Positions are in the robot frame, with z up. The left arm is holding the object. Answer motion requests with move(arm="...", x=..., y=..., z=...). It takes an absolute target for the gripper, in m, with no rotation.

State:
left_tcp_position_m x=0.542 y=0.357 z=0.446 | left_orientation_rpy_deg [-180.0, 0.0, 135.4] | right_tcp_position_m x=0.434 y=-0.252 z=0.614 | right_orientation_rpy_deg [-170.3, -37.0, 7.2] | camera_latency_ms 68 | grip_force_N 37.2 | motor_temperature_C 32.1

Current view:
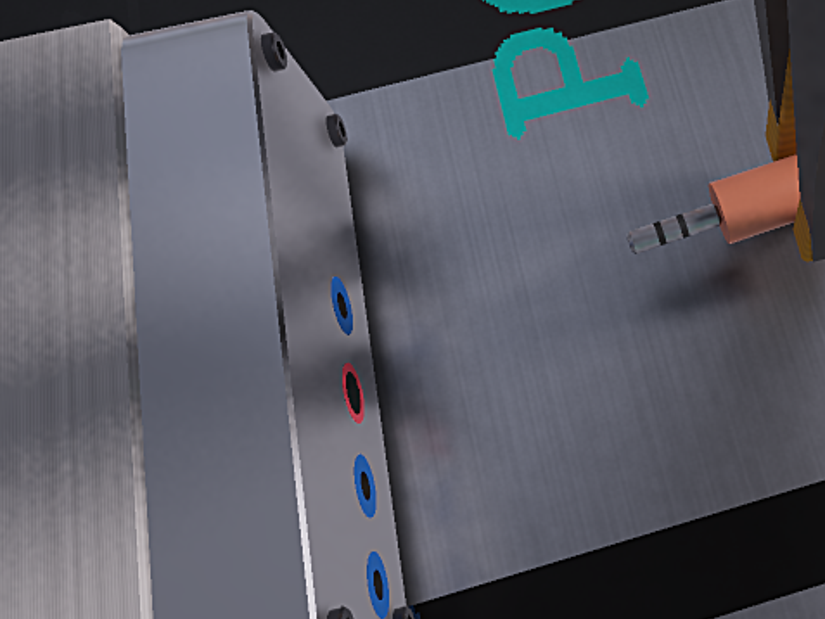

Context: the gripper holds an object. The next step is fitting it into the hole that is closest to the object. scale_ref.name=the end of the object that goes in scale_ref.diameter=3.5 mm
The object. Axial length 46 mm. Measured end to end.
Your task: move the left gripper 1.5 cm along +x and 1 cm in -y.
move(arm="left", x=0.557, y=0.347, z=0.446)

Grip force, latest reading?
37.2 N
